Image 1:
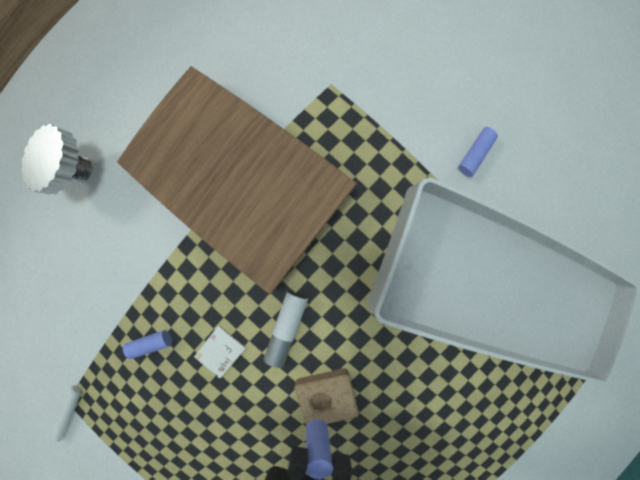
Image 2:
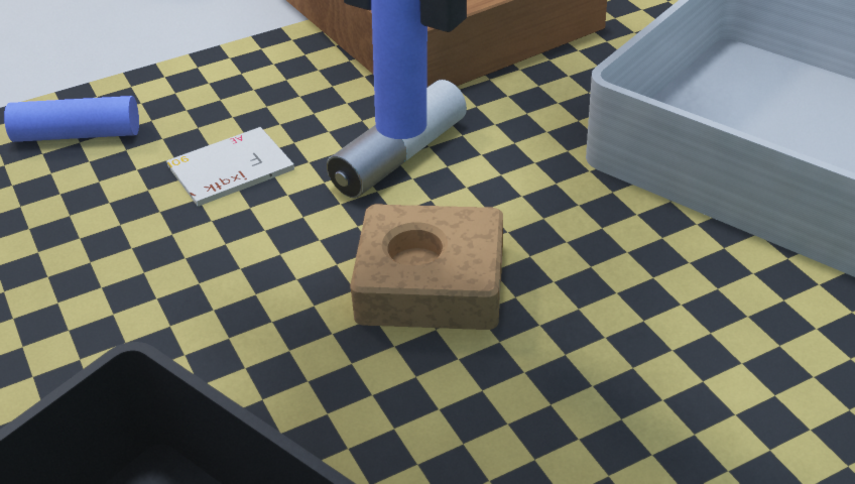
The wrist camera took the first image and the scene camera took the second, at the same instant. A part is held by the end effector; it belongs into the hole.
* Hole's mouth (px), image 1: x=321, y=403
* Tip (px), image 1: x=316, y=428
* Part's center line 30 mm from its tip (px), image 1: x=318, y=458
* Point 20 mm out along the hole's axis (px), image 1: x=321, y=418
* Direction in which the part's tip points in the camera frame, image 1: [-0.04, 0.01, 1.00]
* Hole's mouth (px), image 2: x=414, y=243
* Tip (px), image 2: x=401, y=124
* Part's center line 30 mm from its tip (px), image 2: x=399, y=14
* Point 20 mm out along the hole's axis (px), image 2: x=411, y=182
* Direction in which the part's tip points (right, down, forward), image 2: [0.00, 0.76, 0.65]
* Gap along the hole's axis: 35.5 mm
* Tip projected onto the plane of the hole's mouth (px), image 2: x=408, y=235
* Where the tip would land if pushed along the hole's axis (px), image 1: x=317, y=400
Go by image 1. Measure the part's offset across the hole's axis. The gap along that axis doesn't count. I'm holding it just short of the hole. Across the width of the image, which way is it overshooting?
To the left.
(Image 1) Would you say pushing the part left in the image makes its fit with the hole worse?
Yes
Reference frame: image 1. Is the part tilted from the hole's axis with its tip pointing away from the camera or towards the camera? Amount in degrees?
Away, 0.8°
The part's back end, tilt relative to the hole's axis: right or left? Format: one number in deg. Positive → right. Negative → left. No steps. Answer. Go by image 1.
+2.3
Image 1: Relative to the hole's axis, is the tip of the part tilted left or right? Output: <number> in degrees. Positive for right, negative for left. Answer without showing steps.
-2.3
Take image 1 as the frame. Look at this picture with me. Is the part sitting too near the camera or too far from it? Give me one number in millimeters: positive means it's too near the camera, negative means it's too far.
+2.5 mm
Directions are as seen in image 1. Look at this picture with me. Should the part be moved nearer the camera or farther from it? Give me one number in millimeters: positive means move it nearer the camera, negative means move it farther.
-2.5 mm
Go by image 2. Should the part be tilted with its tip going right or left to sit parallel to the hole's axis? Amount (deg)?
Right, 2.4°
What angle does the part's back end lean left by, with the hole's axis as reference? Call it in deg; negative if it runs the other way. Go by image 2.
-2.4
